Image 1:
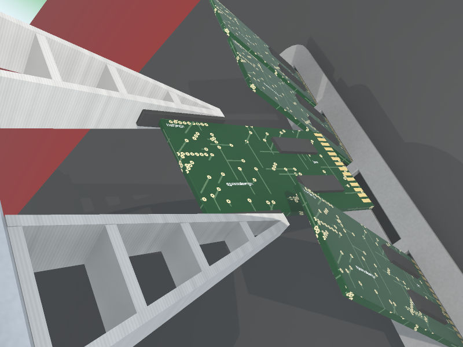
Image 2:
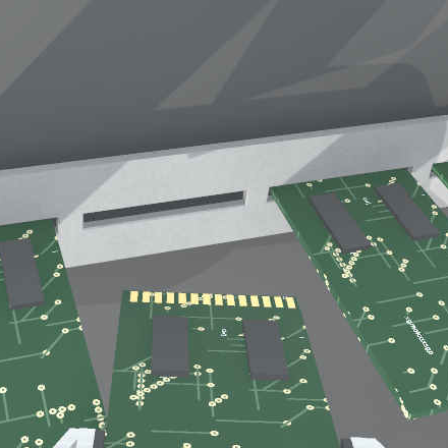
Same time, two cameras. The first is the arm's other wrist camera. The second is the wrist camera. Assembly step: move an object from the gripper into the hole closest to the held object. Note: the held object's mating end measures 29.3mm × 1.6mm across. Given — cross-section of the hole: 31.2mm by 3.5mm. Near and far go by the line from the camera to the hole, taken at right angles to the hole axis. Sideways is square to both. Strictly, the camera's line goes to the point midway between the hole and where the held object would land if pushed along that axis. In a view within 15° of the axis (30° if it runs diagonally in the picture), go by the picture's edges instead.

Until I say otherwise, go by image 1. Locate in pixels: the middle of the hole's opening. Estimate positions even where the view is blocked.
(373, 204)
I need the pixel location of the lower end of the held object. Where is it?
(344, 168)
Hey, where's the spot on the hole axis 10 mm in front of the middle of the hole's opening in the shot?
(356, 192)
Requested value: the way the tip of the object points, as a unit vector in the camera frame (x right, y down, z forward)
[0.77, 0.00, 0.64]
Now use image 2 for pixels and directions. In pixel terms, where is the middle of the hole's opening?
(167, 209)
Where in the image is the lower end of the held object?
(209, 297)
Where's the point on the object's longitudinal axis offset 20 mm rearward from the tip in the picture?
(215, 363)
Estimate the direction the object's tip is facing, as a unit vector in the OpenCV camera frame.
[-0.02, -0.31, 0.95]
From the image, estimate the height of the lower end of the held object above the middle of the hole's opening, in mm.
20.0
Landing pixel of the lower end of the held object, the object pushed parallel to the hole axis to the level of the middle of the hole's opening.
(175, 221)
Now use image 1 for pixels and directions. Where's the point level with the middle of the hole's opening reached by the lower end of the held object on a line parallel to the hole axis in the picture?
(378, 195)
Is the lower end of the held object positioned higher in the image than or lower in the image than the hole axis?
higher
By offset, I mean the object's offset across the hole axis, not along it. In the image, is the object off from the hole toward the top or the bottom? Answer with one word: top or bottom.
top
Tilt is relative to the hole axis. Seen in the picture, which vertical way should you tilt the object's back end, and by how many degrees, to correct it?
Up, 22°
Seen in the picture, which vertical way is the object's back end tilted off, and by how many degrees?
Down, 22°
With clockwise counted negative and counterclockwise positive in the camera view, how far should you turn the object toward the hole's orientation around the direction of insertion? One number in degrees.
+2°
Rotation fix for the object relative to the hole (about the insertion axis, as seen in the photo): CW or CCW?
CCW
